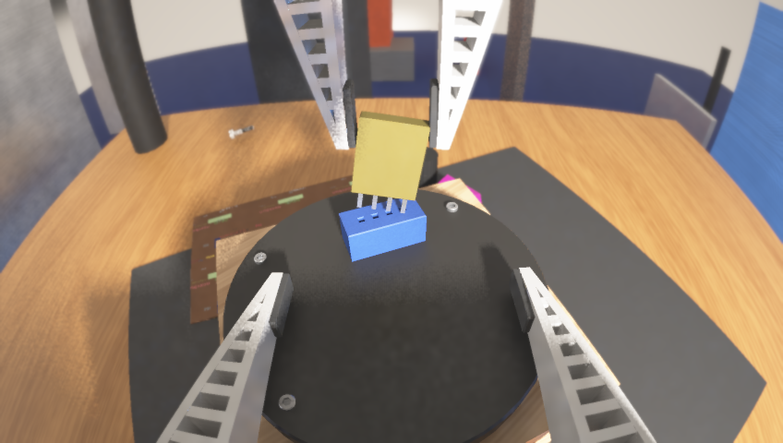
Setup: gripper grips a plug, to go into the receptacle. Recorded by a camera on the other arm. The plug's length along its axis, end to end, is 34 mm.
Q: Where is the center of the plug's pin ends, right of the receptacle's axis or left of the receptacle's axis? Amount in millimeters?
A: 0 mm
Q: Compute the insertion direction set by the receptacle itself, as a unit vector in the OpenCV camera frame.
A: [0.03, 0.74, 0.67]
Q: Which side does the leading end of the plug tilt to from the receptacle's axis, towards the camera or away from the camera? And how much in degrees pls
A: 4 deg towards
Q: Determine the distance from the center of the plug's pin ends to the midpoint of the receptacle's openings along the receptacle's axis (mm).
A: 2
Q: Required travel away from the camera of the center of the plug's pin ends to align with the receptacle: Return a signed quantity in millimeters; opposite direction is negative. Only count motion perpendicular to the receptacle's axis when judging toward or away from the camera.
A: -1
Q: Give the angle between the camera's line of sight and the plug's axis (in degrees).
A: 54
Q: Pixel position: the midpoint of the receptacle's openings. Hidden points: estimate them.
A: (382, 214)
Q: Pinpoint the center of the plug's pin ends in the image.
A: (380, 209)
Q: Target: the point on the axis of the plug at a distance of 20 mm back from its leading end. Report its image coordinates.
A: (388, 158)
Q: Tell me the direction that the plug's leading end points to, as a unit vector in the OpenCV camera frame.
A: [-0.14, 0.78, 0.61]
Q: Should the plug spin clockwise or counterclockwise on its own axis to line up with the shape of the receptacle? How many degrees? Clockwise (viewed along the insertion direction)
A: 22 deg counterclockwise
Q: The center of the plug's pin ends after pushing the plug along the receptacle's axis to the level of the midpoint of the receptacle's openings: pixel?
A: (381, 212)
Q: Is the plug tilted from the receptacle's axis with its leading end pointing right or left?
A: left
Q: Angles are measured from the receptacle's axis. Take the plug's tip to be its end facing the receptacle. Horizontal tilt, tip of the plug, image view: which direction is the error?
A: Left
